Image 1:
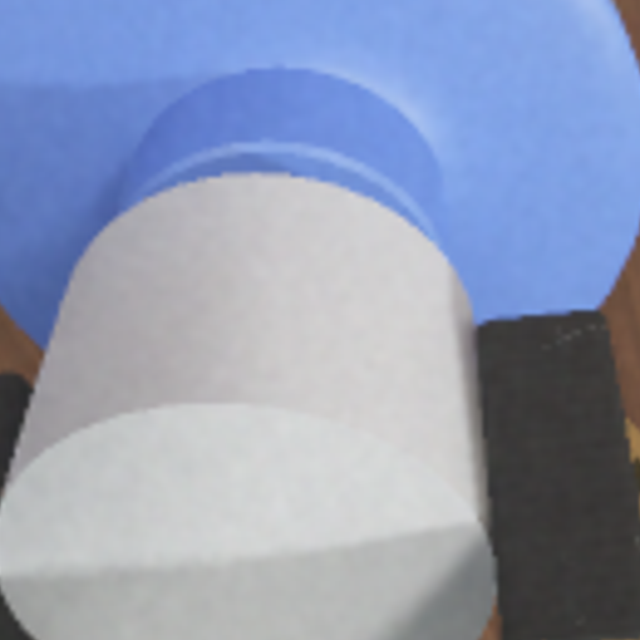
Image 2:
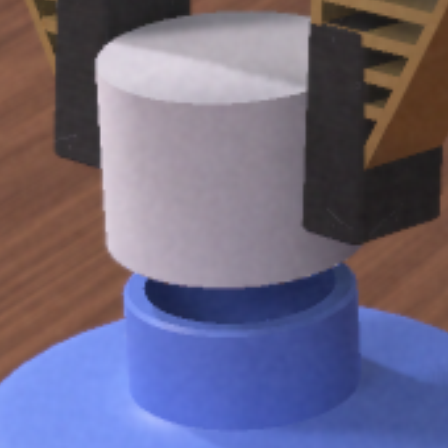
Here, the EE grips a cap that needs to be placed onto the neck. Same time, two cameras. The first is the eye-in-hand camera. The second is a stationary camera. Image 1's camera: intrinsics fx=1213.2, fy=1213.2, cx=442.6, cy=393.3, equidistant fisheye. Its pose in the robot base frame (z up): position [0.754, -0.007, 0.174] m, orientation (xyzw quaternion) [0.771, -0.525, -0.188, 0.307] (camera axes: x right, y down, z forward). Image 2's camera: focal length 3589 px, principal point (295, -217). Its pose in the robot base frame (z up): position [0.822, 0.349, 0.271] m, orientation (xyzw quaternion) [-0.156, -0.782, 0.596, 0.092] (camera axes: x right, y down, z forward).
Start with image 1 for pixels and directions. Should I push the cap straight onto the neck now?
Yes. It's lined up and straight, so slide it straight on.
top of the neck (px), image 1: (274, 299)
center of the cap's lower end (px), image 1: (267, 350)
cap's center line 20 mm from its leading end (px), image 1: (244, 561)
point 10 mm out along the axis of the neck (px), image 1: (263, 386)
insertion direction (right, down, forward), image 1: [-0.03, -0.67, 0.74]
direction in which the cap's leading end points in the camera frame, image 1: [-0.03, -0.67, 0.74]
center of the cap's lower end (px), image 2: (237, 235)
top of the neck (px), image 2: (240, 283)
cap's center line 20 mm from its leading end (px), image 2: (229, 74)
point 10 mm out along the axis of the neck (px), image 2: (236, 204)
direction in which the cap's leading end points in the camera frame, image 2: [0.04, 0.96, 0.27]
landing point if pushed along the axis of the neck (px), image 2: (240, 283)
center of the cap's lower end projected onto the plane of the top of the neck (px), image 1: (273, 299)
